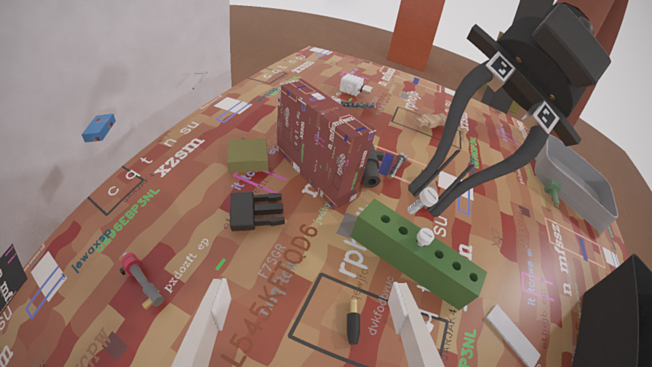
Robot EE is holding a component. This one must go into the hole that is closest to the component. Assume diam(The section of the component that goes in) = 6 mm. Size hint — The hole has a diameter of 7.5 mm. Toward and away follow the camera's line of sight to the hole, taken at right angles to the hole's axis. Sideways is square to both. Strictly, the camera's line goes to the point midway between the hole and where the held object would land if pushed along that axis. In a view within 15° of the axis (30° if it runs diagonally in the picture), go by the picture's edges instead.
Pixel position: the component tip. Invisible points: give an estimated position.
(410,210)
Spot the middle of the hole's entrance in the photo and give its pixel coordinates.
(403,230)
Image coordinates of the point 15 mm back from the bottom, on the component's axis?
(424,200)
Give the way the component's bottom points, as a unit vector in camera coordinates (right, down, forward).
[-0.35, 0.49, 0.80]
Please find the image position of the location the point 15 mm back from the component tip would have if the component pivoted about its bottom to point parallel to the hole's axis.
(418,195)
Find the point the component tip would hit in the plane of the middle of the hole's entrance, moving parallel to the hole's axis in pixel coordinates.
(400,227)
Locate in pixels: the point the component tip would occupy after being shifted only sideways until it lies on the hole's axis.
(413,213)
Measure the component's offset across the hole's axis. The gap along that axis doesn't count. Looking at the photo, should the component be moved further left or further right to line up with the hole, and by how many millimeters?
Further right, 2.6 mm
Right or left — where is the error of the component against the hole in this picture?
Left
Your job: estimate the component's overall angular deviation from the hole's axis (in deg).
18.0
